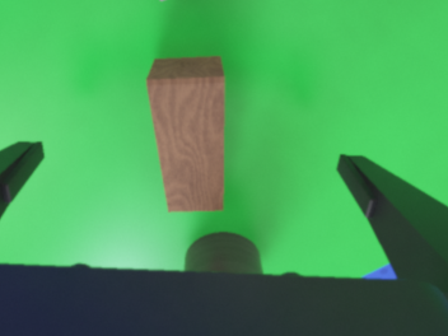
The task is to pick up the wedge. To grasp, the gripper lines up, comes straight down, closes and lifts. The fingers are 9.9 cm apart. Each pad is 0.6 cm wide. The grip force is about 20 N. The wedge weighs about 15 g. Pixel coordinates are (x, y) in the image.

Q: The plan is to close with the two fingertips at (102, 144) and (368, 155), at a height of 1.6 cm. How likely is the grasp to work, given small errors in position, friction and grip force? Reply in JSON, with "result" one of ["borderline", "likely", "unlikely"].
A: {"result": "borderline"}
